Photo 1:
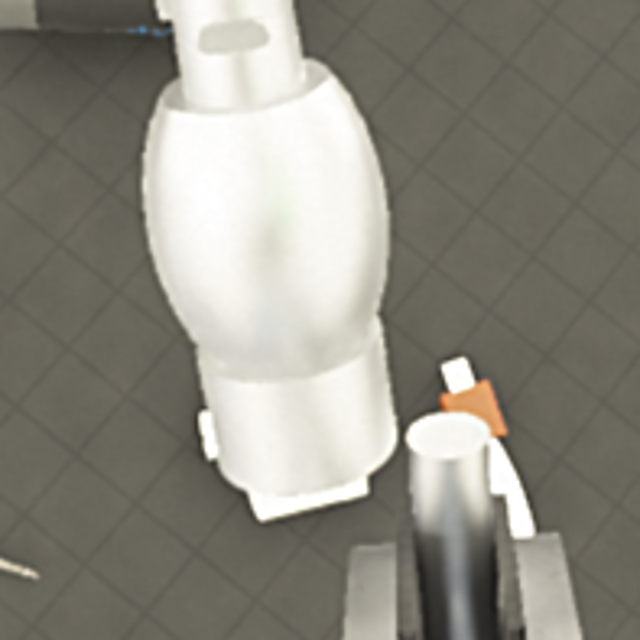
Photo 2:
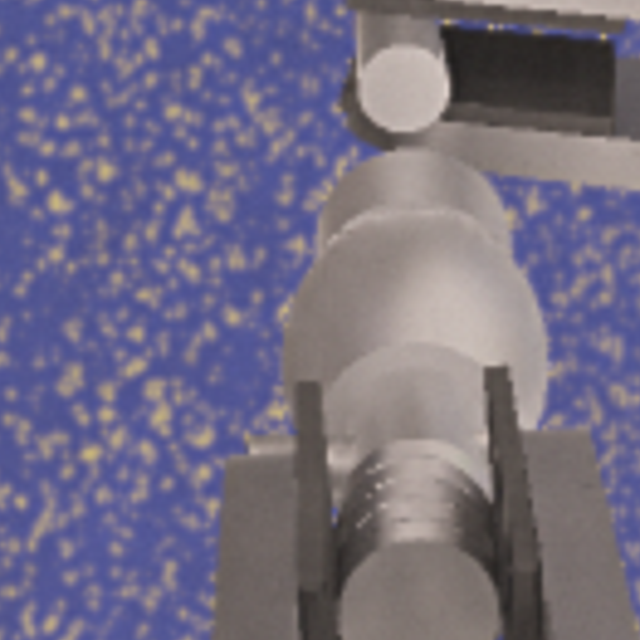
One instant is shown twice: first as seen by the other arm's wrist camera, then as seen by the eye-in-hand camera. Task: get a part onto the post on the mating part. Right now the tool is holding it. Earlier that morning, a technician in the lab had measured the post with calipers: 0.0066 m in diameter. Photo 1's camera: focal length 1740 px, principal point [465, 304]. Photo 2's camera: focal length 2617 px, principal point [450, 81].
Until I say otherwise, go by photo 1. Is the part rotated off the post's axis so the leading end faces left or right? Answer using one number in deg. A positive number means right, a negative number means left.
3
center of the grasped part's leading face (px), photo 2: [412, 237]
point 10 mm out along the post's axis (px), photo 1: [441, 327]
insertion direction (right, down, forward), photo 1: [0.05, 0.88, 0.48]
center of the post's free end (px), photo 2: [403, 89]
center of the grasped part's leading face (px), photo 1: [308, 448]
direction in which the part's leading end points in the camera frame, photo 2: [-0.02, -0.34, 0.94]
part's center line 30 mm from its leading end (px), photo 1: [246, 94]
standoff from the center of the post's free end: 0.5 mm
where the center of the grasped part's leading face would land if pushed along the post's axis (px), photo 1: [308, 454]
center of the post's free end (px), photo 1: [448, 435]
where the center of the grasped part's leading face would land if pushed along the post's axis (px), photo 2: [412, 235]
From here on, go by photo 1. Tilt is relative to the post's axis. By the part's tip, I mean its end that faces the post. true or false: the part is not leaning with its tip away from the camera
true
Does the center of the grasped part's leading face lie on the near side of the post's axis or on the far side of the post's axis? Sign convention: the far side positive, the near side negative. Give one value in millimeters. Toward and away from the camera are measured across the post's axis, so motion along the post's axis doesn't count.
-0.9
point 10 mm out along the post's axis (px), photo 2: [409, 131]
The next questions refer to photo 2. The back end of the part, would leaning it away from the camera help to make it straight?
No
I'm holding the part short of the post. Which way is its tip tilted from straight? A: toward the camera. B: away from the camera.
A
